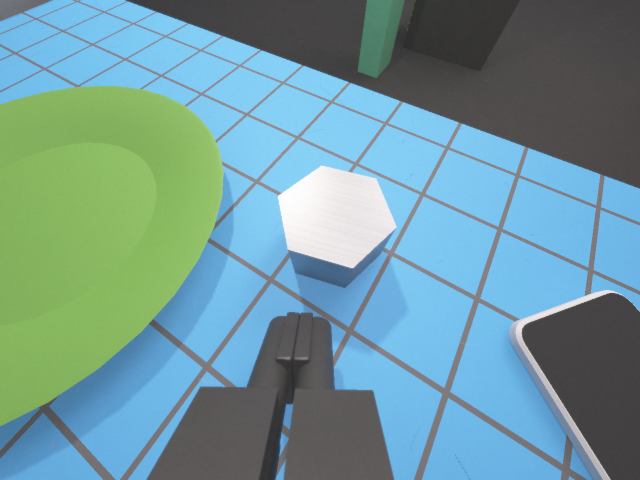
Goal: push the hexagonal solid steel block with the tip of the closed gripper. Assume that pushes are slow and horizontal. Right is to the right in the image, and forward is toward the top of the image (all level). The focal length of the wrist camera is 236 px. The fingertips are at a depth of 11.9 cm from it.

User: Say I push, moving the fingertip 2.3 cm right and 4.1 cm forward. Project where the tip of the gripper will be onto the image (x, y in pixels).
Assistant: (342, 256)

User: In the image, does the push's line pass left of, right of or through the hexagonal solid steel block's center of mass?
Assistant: Right of it

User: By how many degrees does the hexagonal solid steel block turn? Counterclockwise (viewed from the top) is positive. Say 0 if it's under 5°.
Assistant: 19
